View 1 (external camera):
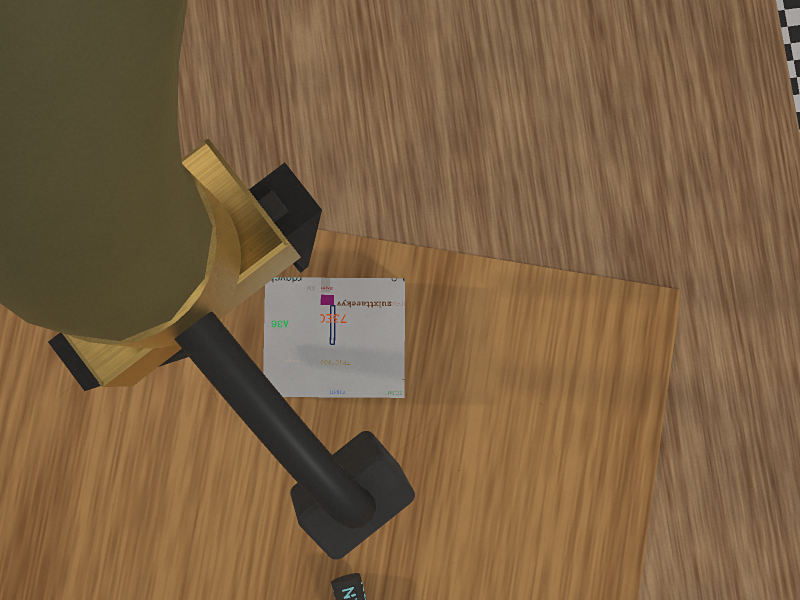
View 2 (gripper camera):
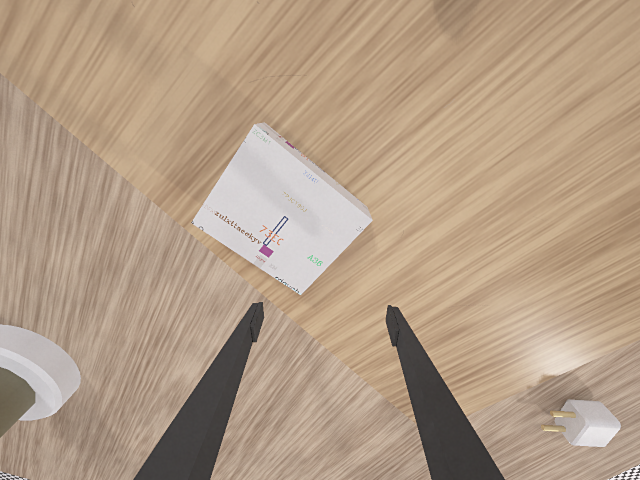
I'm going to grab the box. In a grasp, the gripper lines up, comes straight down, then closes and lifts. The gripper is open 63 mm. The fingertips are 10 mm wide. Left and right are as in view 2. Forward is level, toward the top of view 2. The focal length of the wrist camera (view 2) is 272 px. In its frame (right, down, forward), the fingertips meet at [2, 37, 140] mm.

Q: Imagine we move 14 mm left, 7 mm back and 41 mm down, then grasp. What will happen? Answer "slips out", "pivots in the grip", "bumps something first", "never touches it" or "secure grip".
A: slips out

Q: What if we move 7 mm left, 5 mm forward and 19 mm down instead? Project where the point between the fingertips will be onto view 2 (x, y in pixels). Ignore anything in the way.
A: [312, 281]

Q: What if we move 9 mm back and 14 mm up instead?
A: [324, 345]

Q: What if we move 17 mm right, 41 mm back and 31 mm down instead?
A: [350, 329]
